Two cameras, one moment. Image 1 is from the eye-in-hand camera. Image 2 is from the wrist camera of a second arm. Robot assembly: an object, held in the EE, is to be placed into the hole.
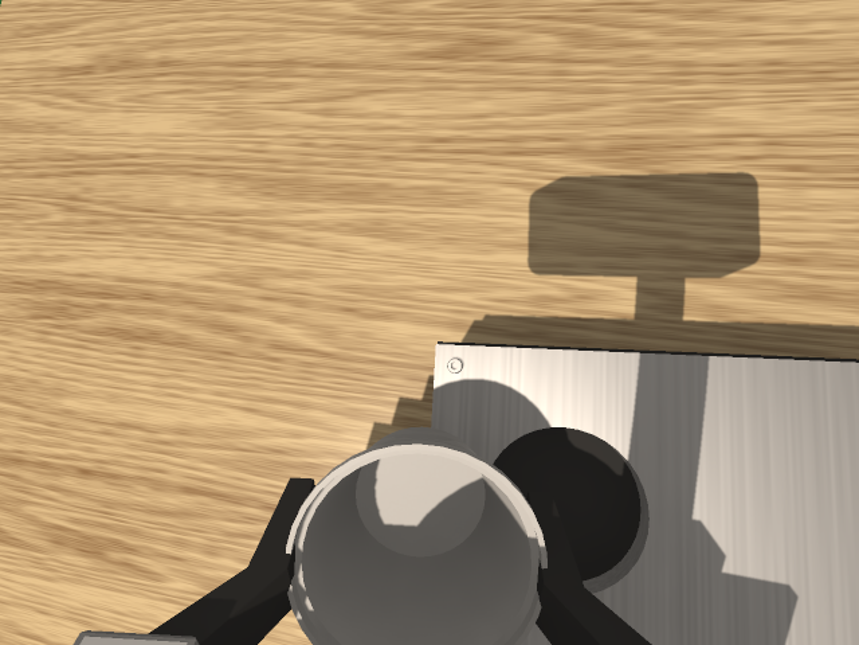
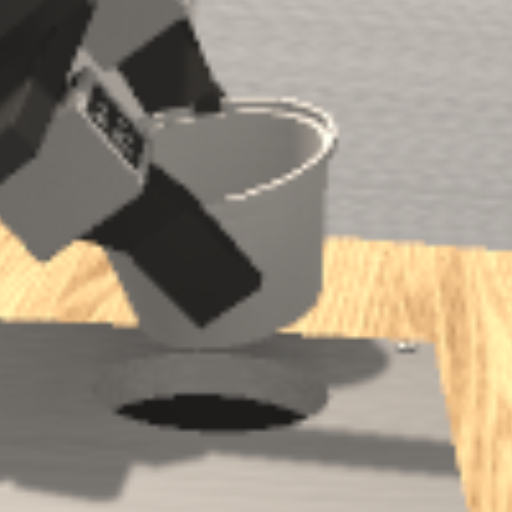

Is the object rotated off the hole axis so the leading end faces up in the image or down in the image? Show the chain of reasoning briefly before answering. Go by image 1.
Leading end at [420, 493]
20 mm back along its center line: [417, 540]
If it were straight, that would be at [399, 516]
The difference has a component of 24.1 px down in the image
At about 5.23 px/mm, that's 24.1 / 5.23 = 4.6 mm
Its rear end leans asin(4.6 / 20) = 13° that way, so its leading end points up in the image
So: up
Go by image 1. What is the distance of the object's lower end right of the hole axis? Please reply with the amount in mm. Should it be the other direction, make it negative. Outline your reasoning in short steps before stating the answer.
Leading end at [420, 493], hole at [562, 509]
Gap along the axis ≈ 5.0 mm
Pushed straight in, it lands at [424, 488]
Its miss has a component of 137.8 px left
Scale that way ≈ 4.06 px/mm
Offset = 137.8 / 4.06 = 33.9 mm
So: -33.9
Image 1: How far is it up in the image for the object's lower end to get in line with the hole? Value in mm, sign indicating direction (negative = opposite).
-3.3
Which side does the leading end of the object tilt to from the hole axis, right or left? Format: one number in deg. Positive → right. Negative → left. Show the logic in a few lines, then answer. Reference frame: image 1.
Leading end at [420, 493]
20 mm back along its center line: [417, 540]
If it were straight, that would be at [399, 516]
The difference has a component of 17.7 px right
At about 4.83 px/mm, that's 17.7 / 4.83 = 3.7 mm
Its rear end leans asin(3.7 / 20) = 11° that way, so its leading end points left
So: -11
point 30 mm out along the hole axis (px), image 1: [578, 555]
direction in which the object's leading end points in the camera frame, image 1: [0.01, -0.09, 1.00]
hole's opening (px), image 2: [211, 390]
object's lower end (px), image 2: [229, 301]
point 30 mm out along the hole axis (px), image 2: [220, 210]
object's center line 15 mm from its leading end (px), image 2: [214, 227]
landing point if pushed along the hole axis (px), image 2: [228, 328]
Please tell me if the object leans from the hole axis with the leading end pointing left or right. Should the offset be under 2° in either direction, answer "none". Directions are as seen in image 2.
right
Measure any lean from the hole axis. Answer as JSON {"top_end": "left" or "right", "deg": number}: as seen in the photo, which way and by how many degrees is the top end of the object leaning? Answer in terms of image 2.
{"top_end": "left", "deg": 13}
